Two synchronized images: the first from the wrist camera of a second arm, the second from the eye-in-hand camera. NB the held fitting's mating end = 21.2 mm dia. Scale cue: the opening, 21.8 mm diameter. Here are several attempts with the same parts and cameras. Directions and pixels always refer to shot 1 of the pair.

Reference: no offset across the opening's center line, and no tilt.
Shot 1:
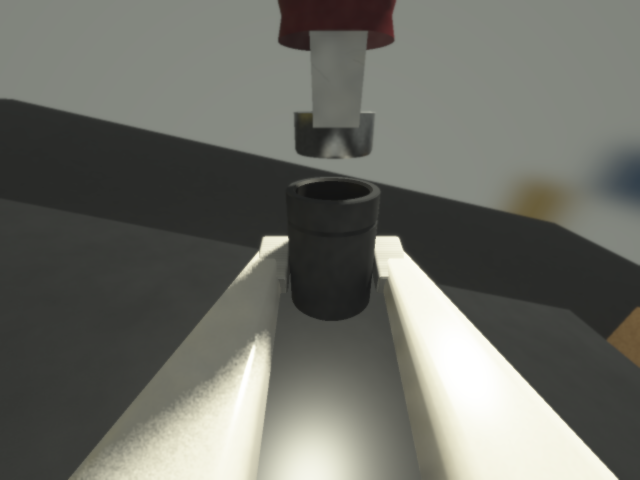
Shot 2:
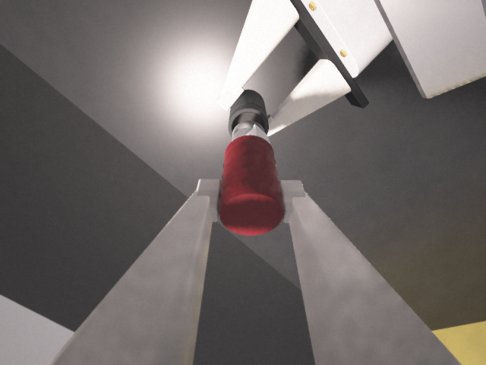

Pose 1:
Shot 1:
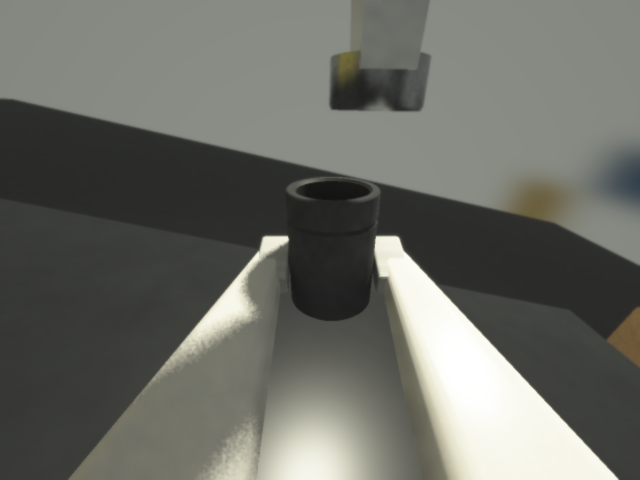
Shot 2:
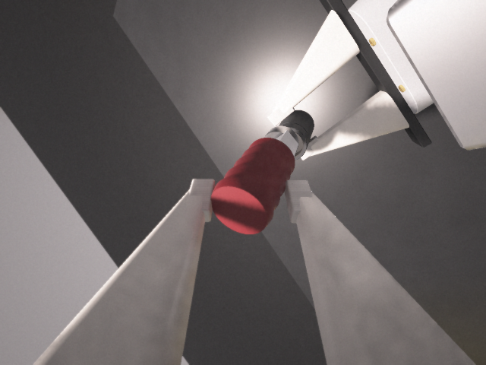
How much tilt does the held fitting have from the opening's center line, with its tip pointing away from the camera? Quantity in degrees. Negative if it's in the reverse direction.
-1

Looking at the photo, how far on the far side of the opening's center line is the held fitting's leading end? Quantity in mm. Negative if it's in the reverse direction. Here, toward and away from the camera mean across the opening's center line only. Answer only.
-7.8
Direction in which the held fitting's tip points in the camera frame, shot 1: [-0.02, 0.90, 0.43]

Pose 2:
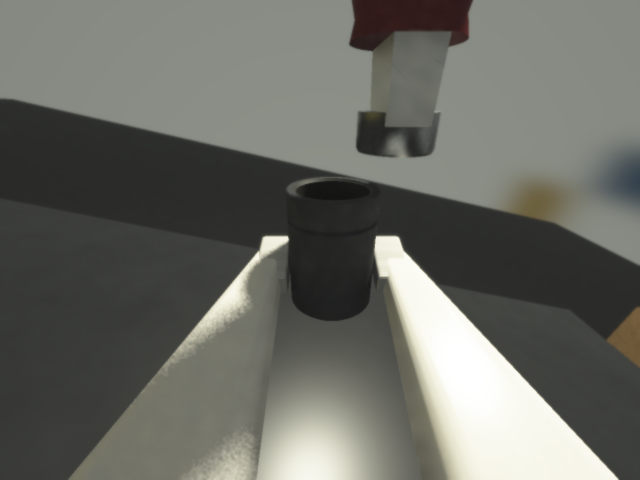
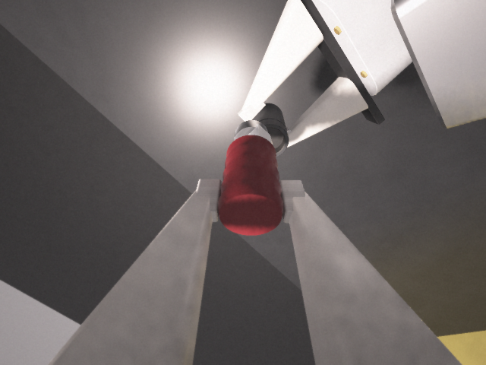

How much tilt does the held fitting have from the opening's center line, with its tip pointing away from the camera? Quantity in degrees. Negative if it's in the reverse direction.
0

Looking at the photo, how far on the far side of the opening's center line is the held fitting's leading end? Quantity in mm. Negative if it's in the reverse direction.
3.5
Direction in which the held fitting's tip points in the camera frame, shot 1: [0.00, 0.90, 0.44]
